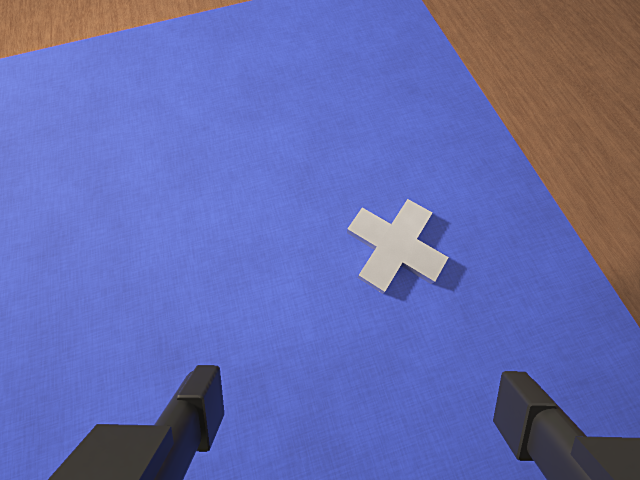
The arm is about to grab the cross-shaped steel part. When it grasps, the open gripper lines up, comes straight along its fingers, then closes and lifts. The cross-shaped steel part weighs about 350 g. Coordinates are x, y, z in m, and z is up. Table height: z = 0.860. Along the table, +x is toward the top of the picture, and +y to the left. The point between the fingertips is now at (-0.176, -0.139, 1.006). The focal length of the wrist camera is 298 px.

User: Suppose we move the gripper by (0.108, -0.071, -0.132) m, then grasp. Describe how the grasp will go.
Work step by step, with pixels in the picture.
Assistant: Open fingertips: (360, 240) and (474, 241)
Their height above the table: 0.014 m
Way in: clear.
The fingers overlap it by 0.004 m from their tips.
They meet a corner or a slope.
That's too steep for friction to hold.
Answer: It slips out of the fingers as they lift.
